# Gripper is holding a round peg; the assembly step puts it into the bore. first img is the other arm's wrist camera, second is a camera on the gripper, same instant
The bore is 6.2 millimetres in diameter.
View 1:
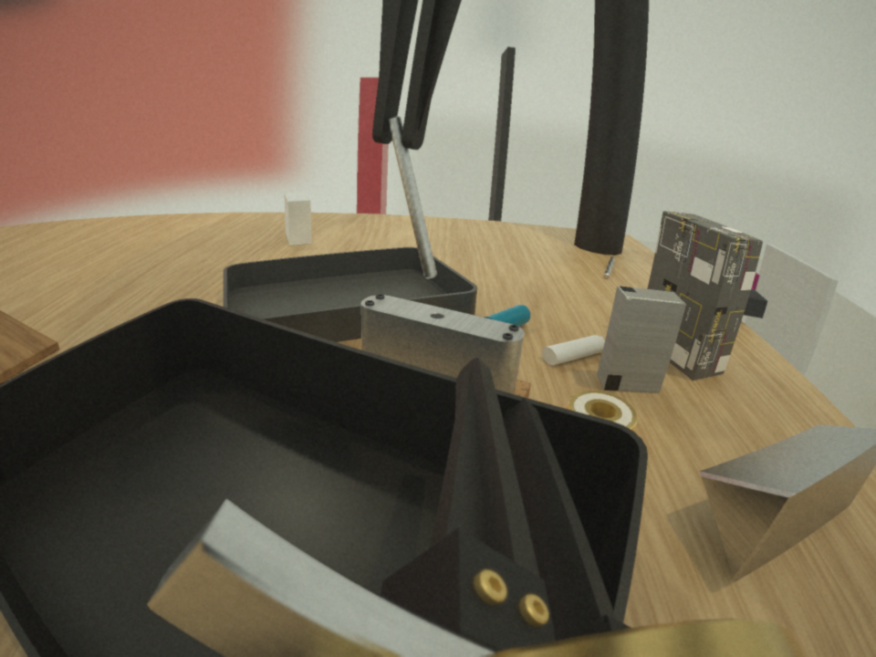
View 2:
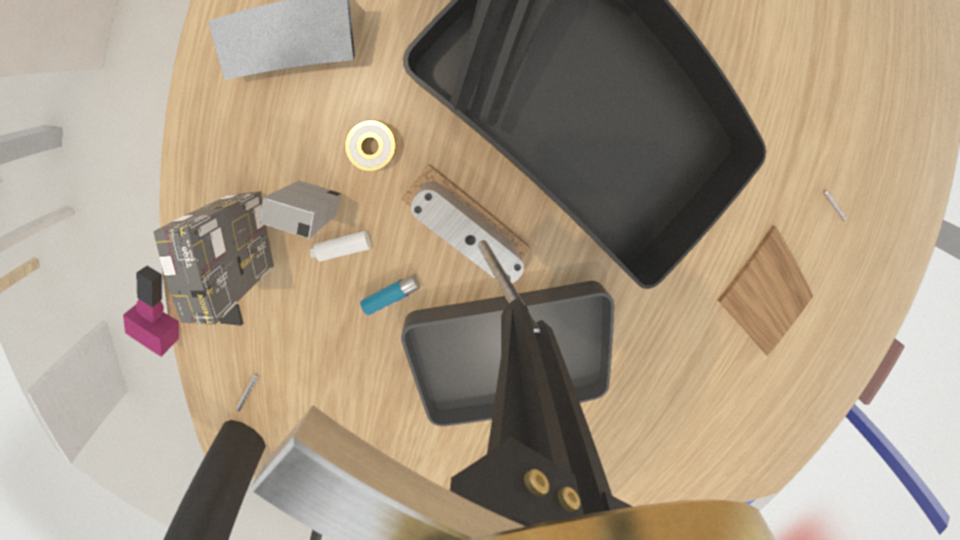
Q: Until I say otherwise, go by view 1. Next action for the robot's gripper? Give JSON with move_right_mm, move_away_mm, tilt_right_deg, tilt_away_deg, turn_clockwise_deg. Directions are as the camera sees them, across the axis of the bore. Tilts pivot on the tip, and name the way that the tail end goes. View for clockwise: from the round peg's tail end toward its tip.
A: {"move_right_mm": 3.6, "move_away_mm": 6.2, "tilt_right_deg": 16, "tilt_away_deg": -7, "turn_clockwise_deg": 0}
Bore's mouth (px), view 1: (437, 315)
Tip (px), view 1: (431, 277)
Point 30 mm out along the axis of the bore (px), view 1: (441, 250)
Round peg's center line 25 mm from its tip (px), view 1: (417, 218)
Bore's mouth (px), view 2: (470, 240)
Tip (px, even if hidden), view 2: (482, 243)
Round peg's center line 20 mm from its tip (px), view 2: (494, 265)
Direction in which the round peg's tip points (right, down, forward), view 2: [-0.29, -0.56, 0.78]
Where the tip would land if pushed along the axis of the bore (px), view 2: (479, 232)
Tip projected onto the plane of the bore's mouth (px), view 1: (428, 321)
